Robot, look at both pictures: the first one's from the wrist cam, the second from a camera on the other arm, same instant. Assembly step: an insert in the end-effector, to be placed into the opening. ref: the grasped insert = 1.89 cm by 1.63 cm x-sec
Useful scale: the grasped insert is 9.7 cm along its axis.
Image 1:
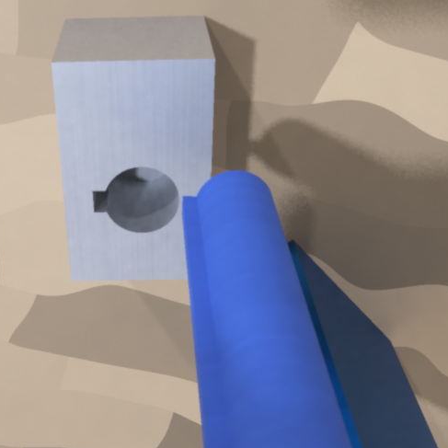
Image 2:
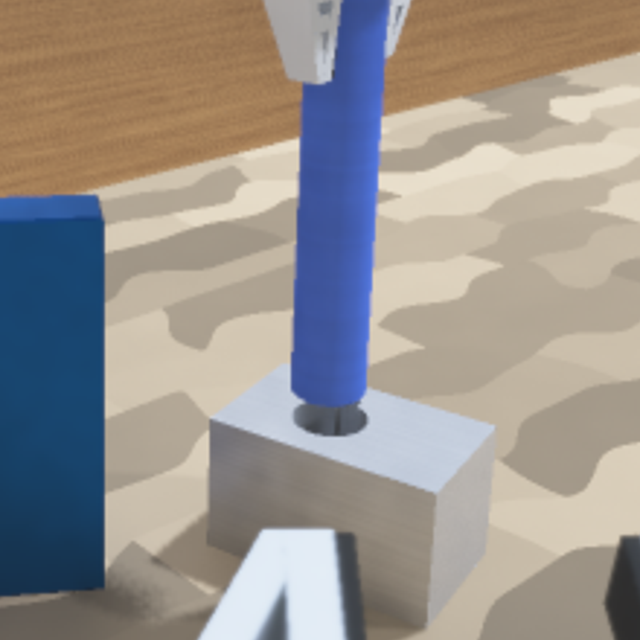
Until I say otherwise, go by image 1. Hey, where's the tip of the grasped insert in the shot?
(233, 204)

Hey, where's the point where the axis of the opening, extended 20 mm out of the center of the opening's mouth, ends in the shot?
(141, 246)

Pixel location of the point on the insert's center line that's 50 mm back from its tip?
(268, 366)

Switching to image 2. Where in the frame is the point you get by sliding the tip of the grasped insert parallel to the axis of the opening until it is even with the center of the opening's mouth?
(324, 464)

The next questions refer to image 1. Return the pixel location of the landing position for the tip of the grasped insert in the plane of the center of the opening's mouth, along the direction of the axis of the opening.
(225, 165)

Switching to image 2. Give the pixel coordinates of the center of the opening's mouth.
(329, 417)

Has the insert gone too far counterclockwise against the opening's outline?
No

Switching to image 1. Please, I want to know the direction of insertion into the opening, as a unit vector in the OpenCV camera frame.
[0.01, -0.54, 0.84]

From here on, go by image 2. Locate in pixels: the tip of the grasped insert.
(327, 389)

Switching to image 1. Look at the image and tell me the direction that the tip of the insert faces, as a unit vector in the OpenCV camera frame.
[0.01, -0.54, 0.84]

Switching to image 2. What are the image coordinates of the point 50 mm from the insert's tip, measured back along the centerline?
(338, 169)

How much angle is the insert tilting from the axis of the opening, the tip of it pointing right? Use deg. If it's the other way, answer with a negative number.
0

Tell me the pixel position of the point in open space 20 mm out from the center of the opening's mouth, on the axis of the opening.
(333, 339)

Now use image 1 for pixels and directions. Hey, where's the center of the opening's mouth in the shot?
(141, 200)

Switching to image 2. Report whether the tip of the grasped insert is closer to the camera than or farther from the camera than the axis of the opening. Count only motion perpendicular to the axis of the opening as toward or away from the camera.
closer

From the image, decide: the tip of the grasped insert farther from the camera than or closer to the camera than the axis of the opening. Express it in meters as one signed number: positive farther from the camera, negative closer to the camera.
-0.0213

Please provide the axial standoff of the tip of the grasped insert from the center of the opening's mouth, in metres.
0.0182 m
